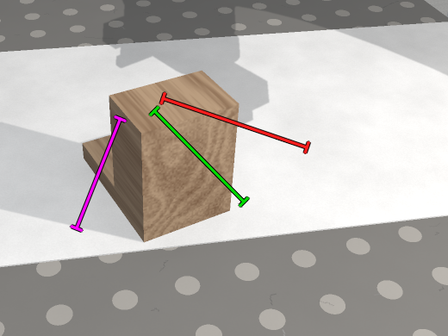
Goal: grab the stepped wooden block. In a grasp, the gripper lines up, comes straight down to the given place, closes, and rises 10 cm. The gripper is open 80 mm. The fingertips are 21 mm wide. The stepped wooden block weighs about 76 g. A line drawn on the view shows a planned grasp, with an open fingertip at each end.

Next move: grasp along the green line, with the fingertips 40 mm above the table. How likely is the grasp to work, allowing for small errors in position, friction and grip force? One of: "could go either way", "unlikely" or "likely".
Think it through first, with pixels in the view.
Open fingertips: (154, 111) and (243, 201)
Way in: clear.
The fingers overlap it by 25 mm from their tips.
Width at the pads: 32 mm
Once gripped, the pads press on it head-on.
Weight: about 76 g
Center of mass: (166, 156), 9 mm horizontally from the middle of where it's gripped
The pads can hold that.
Answer: likely
